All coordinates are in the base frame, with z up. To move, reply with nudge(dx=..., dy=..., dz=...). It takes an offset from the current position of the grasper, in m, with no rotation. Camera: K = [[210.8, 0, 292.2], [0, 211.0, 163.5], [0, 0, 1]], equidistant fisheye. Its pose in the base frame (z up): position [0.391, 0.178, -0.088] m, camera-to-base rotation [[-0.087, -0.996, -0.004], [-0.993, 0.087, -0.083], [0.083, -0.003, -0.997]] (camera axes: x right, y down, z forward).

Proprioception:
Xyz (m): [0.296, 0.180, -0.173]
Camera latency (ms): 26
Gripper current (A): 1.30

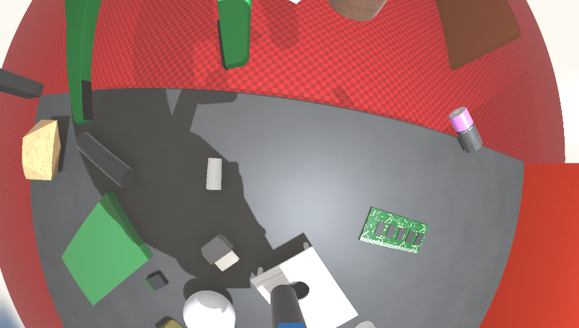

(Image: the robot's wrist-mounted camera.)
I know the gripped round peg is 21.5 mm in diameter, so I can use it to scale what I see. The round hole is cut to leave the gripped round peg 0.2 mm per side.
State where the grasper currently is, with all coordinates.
[0.296, 0.180, -0.173]
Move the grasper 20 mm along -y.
nudge(dx=0.000, dy=-0.020, dz=0.000)
